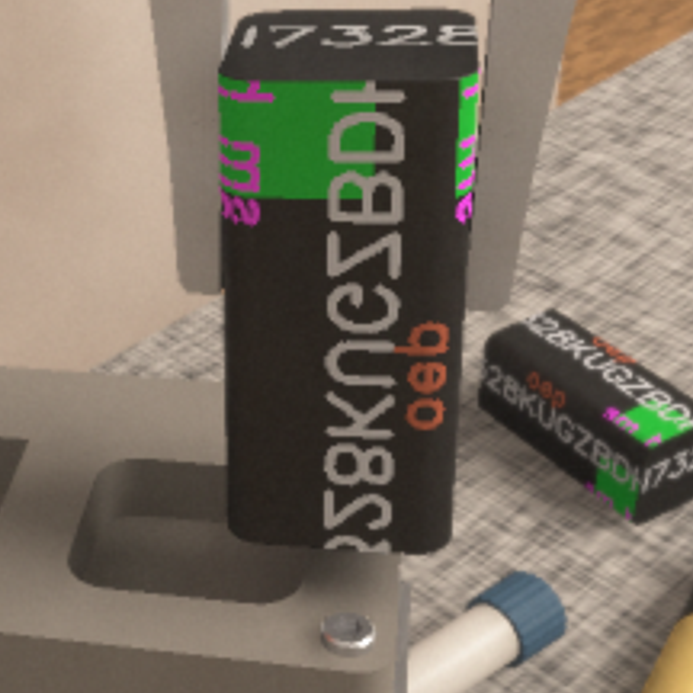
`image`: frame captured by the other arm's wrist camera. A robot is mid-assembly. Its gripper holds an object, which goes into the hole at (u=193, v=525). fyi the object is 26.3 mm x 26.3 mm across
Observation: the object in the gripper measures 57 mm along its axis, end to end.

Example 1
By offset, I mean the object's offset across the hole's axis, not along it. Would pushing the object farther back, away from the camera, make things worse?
No
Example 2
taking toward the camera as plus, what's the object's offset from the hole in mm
+1.4 mm
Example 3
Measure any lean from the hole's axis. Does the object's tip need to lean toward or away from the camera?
It needs to lean away from the camera.
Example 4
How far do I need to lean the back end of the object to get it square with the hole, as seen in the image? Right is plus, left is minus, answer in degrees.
2°
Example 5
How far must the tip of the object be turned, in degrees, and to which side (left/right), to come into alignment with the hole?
2 degrees, left
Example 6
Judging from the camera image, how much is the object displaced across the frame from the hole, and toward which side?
18.3 mm toward the right
